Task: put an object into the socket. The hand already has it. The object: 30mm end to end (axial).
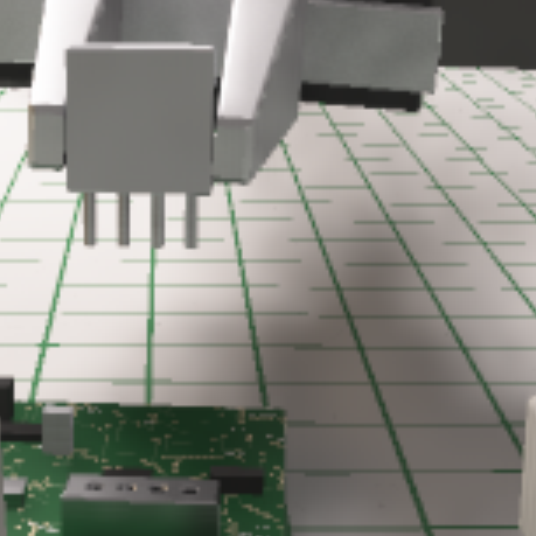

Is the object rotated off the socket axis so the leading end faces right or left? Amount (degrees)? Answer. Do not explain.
0 degrees
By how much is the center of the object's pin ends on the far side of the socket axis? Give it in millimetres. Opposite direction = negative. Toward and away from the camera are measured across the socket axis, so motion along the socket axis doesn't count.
0.0
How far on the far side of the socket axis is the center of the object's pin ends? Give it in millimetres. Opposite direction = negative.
0.0
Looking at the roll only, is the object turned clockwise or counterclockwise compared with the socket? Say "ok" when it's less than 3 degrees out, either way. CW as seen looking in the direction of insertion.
ok
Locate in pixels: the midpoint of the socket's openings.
(141, 487)
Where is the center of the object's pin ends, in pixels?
(140, 246)
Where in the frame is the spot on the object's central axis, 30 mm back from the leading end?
(140, 47)
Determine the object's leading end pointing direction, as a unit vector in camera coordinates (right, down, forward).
[0.00, 0.95, 0.30]
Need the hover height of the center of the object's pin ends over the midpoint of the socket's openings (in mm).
39.5 mm
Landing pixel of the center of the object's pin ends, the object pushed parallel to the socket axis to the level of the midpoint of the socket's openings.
(140, 487)
